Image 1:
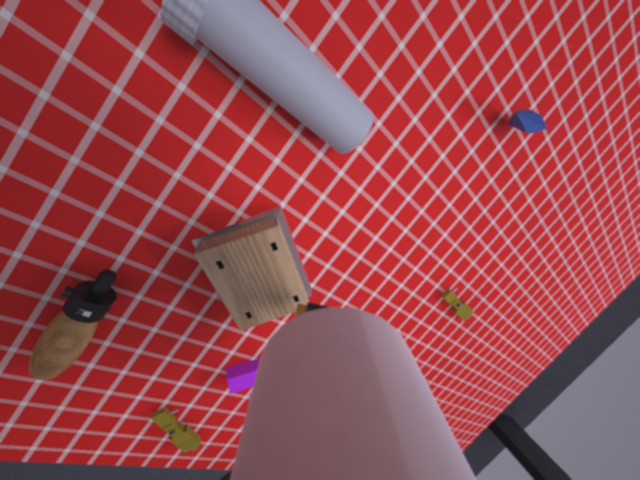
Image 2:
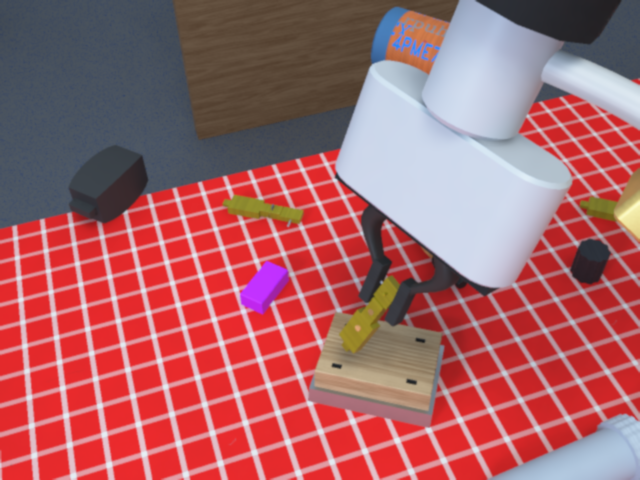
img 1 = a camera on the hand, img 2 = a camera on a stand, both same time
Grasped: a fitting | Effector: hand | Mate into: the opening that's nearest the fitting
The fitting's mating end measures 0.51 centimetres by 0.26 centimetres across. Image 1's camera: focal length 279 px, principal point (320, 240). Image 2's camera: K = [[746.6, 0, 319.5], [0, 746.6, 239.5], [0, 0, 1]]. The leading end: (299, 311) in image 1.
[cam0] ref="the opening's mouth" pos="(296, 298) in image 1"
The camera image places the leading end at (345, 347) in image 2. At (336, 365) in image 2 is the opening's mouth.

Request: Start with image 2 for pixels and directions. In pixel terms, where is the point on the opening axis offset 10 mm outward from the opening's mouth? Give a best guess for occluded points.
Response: (337, 353)
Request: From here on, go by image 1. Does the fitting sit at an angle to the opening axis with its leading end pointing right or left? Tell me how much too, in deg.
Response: Hard to tell from this view: somewhere between 17° left and 15° right. A closer look or another angle would help.
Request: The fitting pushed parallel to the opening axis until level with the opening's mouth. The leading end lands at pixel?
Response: (296, 293)
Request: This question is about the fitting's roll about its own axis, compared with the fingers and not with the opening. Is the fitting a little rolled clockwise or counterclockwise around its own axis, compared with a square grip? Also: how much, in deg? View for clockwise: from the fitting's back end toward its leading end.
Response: Can't tell exactly from this view: probably between 25° clockwise and 6° counterclockwise. I'd look again from closer, or from another side.
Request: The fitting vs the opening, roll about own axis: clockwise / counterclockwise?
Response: Clockwise
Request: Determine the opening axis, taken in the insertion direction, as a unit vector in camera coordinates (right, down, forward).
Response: [-0.20, -0.47, 0.86]
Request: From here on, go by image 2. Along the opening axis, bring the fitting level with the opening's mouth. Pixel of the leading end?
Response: (343, 369)
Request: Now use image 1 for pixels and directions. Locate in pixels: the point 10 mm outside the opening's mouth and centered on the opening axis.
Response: (298, 309)
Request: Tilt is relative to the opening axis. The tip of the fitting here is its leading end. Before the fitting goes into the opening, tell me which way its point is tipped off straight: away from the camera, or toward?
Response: Away
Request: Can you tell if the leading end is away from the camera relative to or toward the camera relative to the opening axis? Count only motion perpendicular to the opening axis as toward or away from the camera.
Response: Toward
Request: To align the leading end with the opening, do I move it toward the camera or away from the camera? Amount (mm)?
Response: Away, 4.6 mm
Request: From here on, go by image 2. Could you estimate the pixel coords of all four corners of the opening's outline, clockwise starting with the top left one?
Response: (332, 363), (342, 365), (340, 368), (331, 366)
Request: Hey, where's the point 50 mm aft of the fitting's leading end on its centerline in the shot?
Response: (387, 293)
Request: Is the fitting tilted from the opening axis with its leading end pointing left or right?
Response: Left
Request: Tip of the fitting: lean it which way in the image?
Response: Right
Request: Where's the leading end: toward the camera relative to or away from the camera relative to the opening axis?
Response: Toward
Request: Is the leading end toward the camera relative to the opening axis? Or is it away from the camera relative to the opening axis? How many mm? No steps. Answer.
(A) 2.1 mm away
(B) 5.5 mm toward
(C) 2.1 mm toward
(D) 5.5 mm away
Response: C
